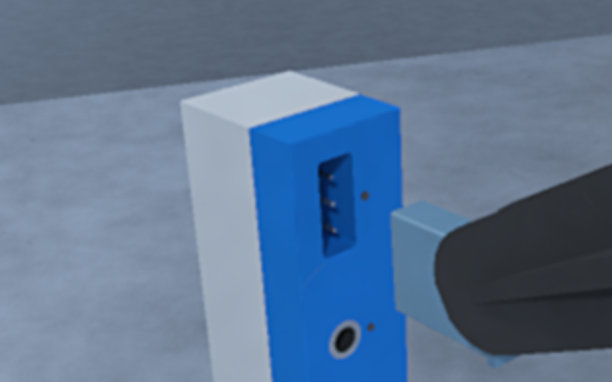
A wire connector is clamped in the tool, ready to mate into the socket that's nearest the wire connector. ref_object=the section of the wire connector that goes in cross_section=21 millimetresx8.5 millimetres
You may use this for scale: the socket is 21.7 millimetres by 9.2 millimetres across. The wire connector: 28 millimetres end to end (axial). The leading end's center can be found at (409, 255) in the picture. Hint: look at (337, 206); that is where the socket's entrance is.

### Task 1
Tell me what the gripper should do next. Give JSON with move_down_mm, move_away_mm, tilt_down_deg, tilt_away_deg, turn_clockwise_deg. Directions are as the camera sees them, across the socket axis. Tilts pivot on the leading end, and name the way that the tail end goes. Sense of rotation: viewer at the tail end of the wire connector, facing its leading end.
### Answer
{"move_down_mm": -3.3, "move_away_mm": 0.4, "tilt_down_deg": -1, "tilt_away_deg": 4, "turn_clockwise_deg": 0}
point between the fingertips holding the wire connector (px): (470, 286)
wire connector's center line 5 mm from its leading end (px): (426, 263)
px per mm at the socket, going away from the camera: 3.5
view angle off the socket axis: 45°
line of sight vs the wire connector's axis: 46°
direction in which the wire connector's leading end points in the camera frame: [-0.68, -0.28, 0.67]
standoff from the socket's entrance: 23.4 mm
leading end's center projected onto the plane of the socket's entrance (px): (329, 220)
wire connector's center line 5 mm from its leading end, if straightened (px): (427, 263)
